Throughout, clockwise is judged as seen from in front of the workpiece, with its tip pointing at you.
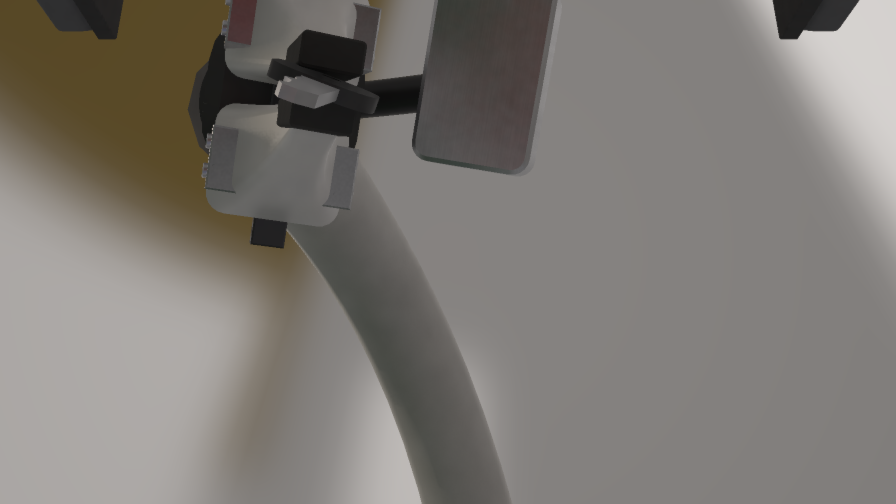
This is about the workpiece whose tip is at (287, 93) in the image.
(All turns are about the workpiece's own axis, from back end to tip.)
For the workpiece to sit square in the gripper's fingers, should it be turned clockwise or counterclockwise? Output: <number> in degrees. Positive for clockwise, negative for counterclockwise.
-11

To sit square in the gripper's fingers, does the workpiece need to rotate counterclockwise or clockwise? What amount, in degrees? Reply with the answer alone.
11 degrees counterclockwise
